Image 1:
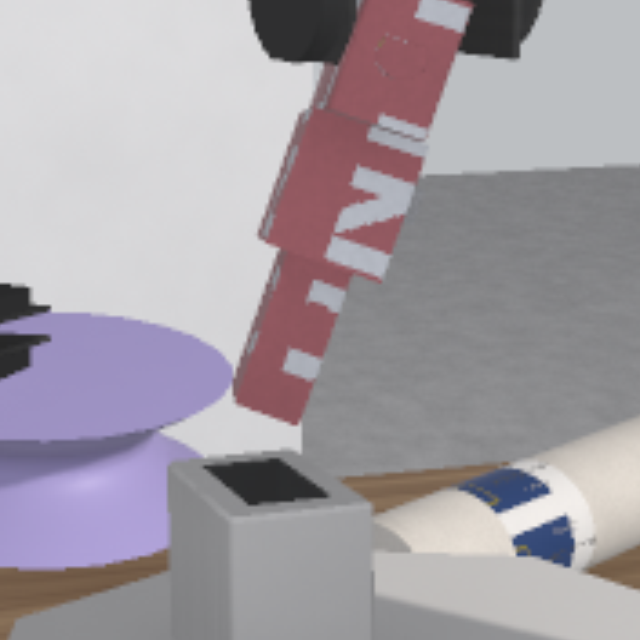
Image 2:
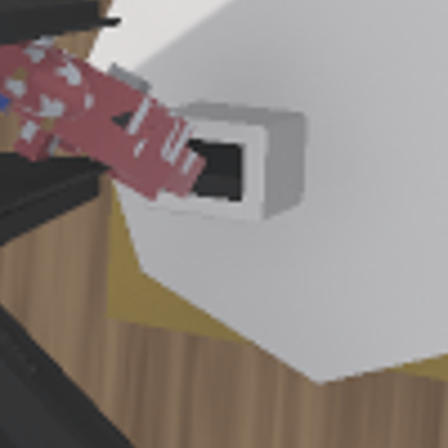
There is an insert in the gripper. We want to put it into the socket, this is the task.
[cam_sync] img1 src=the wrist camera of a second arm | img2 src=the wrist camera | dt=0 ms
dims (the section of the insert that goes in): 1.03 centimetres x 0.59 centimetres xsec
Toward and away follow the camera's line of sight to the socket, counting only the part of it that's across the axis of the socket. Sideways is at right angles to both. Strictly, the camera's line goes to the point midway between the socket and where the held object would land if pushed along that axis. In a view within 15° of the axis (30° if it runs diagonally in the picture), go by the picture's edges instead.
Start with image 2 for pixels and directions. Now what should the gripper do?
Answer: Tilt the insert's rear end 18° down in the image and 10° farther from the camera, pivoting on its tip. Roll it 20° counterclockwise, as seen from its rear end. Shift the insert 2.2 mm down in the image and 2.2 mm closer to the camera. Then guide it straight in.

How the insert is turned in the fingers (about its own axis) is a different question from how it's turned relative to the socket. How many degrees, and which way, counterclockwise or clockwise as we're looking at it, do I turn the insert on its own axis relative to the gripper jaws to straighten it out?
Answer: 23 degrees counterclockwise

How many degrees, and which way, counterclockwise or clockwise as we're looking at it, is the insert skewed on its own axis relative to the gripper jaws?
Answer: 23 degrees clockwise

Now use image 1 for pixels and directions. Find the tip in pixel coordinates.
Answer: (262, 406)

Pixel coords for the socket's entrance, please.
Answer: (264, 480)

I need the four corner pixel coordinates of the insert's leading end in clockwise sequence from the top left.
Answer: (231, 387), (288, 408), (296, 426), (235, 404)

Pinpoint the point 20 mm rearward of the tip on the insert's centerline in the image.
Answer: (335, 201)

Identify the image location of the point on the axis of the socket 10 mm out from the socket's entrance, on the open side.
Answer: (262, 371)

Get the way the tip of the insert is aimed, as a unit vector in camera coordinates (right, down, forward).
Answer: [-0.33, 0.94, 0.03]

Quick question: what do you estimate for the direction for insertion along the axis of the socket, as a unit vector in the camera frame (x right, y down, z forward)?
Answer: [0.03, 1.00, 0.09]

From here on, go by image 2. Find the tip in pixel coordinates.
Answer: (165, 163)

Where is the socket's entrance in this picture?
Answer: (202, 168)

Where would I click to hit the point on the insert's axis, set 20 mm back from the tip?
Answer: (109, 127)

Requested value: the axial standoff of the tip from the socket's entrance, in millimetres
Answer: 6.0

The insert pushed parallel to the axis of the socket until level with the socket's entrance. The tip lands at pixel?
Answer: (183, 157)

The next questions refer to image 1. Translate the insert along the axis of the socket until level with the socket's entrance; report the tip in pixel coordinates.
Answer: (264, 470)
